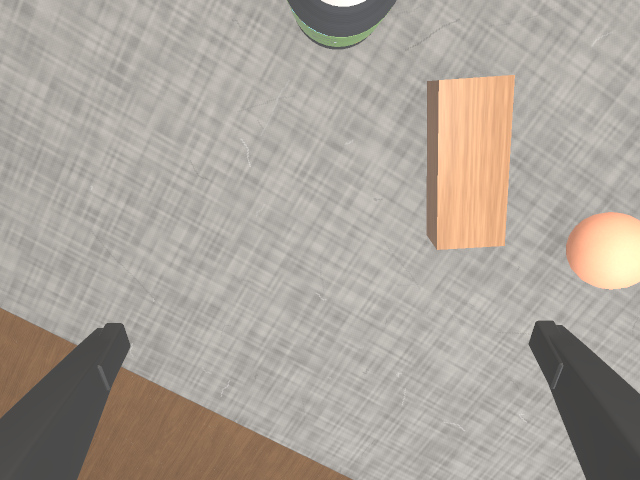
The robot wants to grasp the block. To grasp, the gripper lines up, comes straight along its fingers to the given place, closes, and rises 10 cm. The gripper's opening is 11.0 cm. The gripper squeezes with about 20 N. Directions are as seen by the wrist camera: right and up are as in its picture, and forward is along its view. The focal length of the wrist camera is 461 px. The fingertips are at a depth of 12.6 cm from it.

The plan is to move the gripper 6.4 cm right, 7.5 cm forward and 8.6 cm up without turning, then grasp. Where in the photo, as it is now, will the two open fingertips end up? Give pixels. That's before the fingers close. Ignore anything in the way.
[344, 101] and [598, 98]

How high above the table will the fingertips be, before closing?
1.2 cm

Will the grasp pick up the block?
Yes
